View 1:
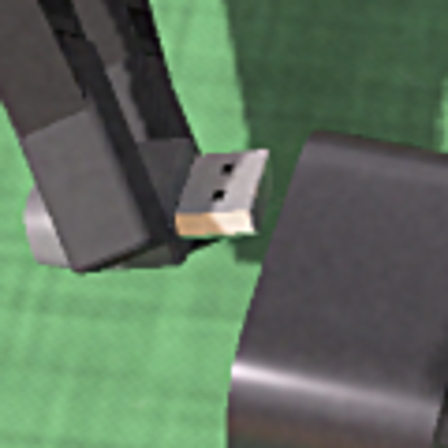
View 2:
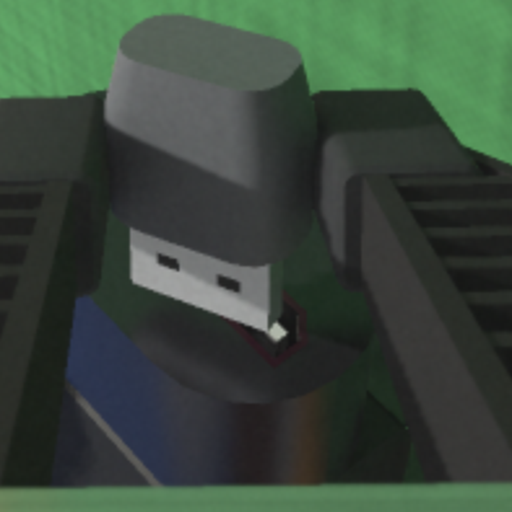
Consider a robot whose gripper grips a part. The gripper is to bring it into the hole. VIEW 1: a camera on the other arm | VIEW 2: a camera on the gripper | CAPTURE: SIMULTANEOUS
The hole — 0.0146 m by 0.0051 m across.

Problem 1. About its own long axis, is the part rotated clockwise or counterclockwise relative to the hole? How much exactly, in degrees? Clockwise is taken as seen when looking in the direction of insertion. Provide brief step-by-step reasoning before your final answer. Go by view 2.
Across its leading end, its midline runs from (144, 270) to (279, 319)
Matched to the hole, that would run from (162, 257) to (261, 334)
So it's rolled about 21° counterclockwise
Answer: 21 deg counterclockwise

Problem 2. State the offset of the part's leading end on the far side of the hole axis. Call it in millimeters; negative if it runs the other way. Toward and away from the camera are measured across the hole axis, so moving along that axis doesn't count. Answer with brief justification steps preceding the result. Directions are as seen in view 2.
View 2: leading end at (210, 294), hole at (242, 294)
View 1: leading end at (262, 196), hole at (300, 228)
Let g be the gap along the axis, d the offset away from view 2's camera, and s the offset to the right in view 2
s ≈ -3.0 mm
In view 2 it looks -0.2 mm out along the axis: 0.57 g + 0.82 d + 0.02 s = -0.2
In view 1 it looks 4.9 mm out along the axis: 0.98 g - 0.02 d - 0.19 s = 4.9
Solving: g = 4.4 mm, d = -3.2 mm
Answer: -3.2

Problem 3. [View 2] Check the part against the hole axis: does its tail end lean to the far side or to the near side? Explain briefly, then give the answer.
If it were straight, the part would be seen about 35° from end-on
It's seen about 49° from end-on
Its tail end leans 49 - 35 = 14° to the far side, so its leading end points to the near side
Answer: far side
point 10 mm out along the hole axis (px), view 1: (218, 212)
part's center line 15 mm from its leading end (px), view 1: (137, 204)
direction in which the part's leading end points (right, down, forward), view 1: [0.99, -0.05, -0.14]
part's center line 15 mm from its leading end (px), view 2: (209, 162)
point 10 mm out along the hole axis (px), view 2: (244, 230)
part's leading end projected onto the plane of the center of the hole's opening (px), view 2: (210, 321)
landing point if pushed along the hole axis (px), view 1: (299, 203)

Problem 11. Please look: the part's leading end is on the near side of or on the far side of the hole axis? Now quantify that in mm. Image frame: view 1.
3.4 mm to the near side

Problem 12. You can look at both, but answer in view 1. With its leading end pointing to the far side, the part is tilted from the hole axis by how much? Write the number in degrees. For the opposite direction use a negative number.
-1
